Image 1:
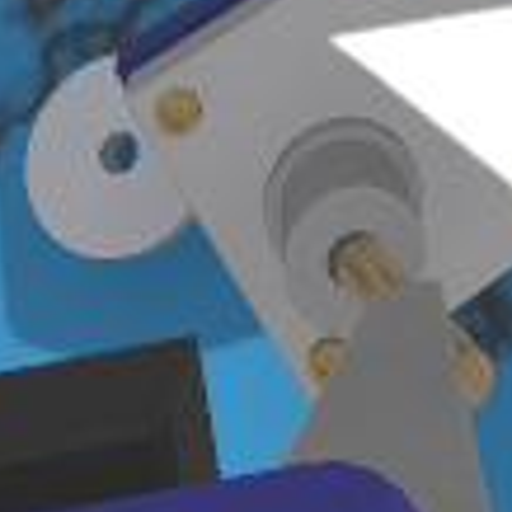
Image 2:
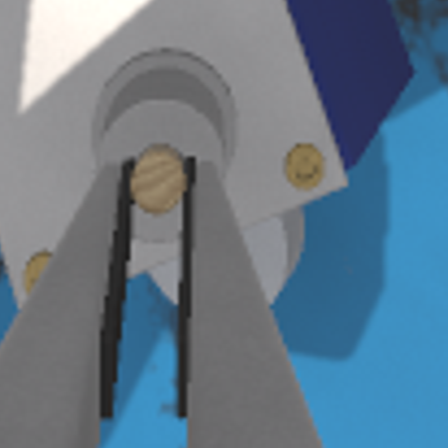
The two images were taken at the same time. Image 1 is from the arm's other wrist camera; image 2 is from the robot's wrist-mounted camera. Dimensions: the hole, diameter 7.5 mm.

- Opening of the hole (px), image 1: (354, 260)
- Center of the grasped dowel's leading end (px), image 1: (359, 262)
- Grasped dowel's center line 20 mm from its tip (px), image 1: (422, 331)
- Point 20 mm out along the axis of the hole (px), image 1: (370, 341)
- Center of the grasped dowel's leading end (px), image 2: (160, 170)
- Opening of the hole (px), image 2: (160, 171)
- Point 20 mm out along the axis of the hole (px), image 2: (153, 229)
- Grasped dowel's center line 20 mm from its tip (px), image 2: (158, 177)
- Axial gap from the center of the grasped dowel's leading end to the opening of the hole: 1.0 mm
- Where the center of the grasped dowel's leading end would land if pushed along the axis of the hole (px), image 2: (160, 167)
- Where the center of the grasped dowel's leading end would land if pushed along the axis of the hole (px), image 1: (358, 259)
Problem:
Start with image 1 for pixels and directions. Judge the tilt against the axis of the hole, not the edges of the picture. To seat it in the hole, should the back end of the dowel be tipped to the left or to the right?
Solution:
left
